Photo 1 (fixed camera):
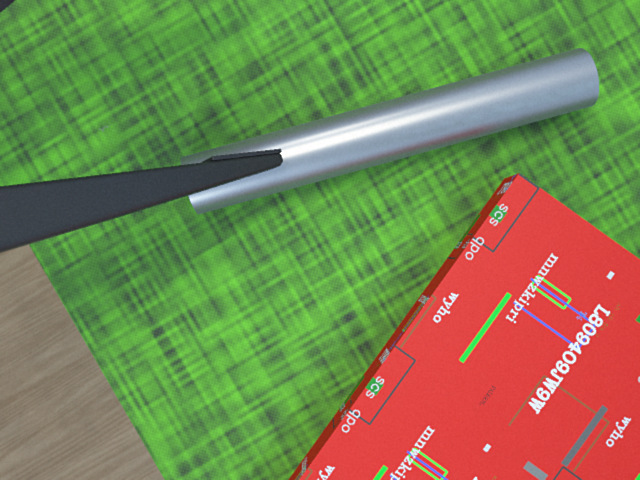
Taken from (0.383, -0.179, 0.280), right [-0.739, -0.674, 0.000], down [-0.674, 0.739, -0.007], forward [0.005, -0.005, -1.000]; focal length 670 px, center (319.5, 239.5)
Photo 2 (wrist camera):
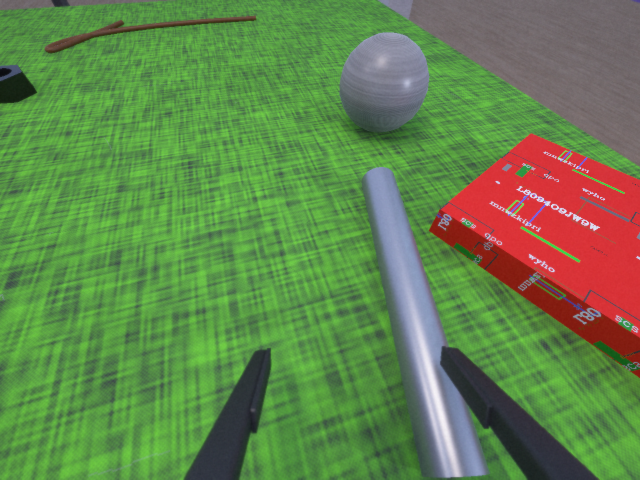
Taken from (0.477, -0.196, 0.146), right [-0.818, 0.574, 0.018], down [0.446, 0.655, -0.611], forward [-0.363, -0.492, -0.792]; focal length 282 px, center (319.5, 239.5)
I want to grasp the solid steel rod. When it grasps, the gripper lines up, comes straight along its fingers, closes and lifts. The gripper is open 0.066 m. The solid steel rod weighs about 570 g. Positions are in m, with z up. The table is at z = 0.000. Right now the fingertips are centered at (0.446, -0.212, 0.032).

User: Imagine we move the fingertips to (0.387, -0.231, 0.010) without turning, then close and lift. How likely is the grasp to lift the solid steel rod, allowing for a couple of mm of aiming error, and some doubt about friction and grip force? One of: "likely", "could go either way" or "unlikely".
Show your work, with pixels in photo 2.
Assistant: Open fingertips: (352, 275) and (468, 275)
Their height above the table: 0.010 m
Way in: clear.
The fingers overlap it by 0.026 m from their tips.
Width at the pads: 0.023 m
Once gripped, the pads press on it head-on.
Weight: about 570 g
Center of mass: (403, 279)
The pads can hold that.
Answer: likely

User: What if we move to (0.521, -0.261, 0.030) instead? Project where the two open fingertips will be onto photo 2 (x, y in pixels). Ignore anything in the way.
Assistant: (36, 366) and (211, 364)

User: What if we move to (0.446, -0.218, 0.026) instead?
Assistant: (265, 348) and (423, 346)

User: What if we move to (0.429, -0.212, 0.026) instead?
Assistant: (308, 337) and (461, 335)
